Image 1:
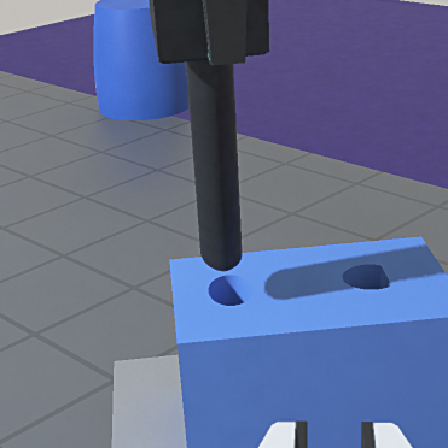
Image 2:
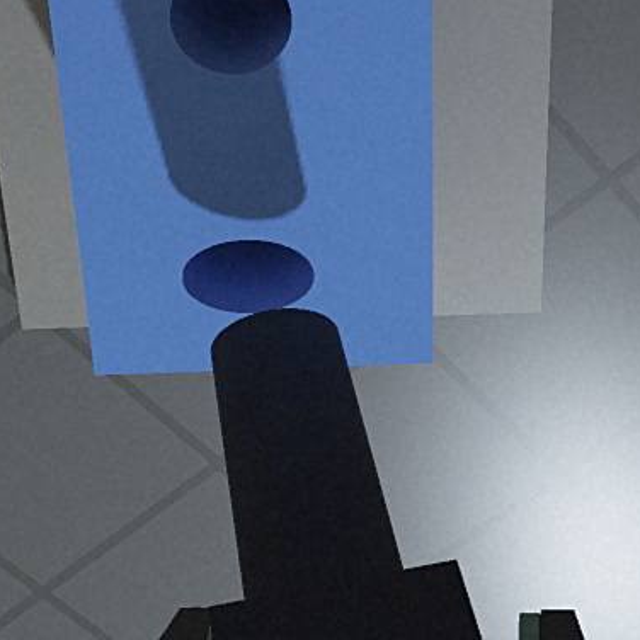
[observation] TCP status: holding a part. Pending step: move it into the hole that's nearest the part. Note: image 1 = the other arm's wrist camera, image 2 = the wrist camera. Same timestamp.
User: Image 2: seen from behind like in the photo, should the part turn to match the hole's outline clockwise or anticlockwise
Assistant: clockwise

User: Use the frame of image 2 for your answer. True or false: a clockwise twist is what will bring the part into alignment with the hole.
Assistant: True

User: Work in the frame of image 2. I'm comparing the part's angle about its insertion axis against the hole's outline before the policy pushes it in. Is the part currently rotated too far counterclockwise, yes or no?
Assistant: Yes.

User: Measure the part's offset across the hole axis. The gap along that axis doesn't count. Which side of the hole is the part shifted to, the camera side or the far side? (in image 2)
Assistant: The far side, 1 mm.

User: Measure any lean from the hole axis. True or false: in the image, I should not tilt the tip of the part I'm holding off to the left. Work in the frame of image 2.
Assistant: True

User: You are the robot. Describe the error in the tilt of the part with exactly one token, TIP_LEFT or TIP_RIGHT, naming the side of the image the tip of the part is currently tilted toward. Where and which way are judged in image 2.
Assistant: TIP_LEFT

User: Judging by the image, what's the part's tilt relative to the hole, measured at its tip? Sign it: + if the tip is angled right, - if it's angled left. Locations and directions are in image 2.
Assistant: -9°

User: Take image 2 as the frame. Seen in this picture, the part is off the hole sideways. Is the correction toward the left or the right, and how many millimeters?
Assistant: Toward the left, 4 mm

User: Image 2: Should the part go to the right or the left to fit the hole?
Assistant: It should go to the left.
